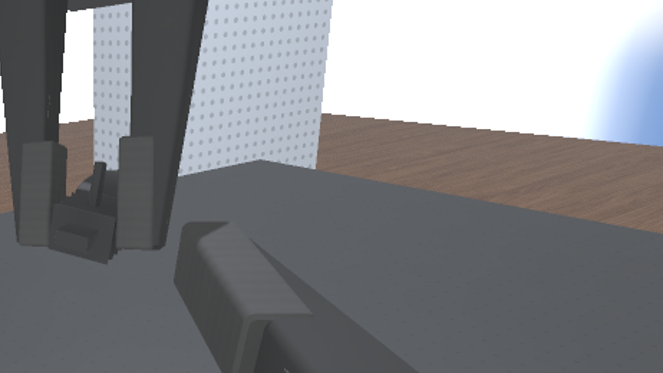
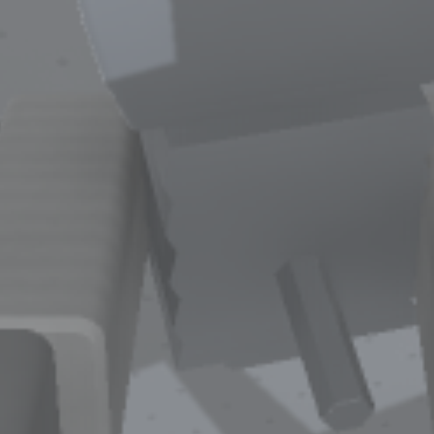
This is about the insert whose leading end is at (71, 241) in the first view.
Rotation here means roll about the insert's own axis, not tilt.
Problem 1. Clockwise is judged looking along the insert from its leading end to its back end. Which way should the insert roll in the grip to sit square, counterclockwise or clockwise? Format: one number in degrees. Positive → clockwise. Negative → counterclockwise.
-13.4

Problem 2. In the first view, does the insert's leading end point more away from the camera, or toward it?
Toward
